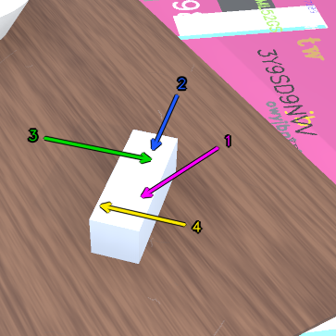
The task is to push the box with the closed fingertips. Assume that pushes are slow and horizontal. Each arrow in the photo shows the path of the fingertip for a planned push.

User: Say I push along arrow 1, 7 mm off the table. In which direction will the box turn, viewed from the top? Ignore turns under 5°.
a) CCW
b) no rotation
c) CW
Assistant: a
